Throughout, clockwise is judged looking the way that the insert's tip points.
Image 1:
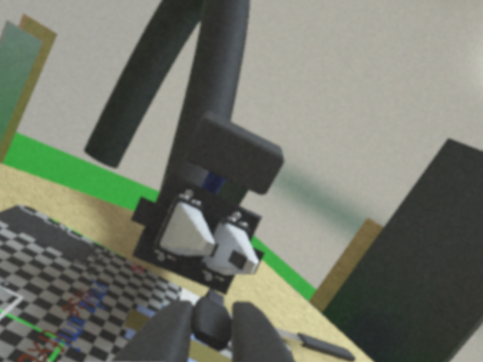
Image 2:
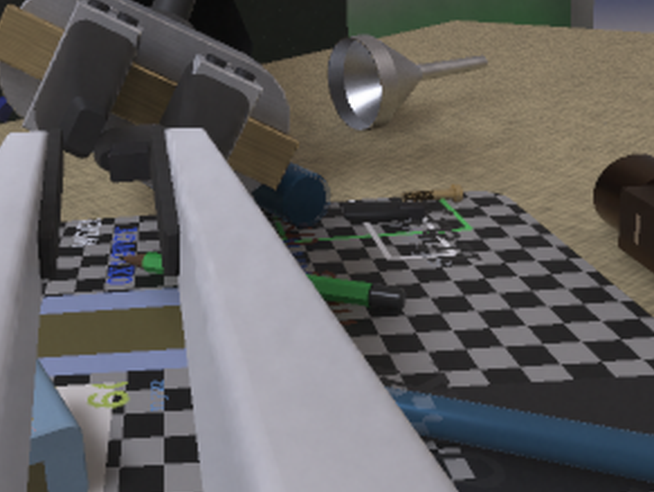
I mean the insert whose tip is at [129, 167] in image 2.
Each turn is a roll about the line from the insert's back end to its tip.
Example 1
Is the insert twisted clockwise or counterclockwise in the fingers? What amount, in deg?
30° clockwise
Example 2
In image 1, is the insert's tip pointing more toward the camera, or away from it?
Away
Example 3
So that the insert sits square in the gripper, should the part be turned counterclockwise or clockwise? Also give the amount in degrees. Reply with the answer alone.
30° counterclockwise
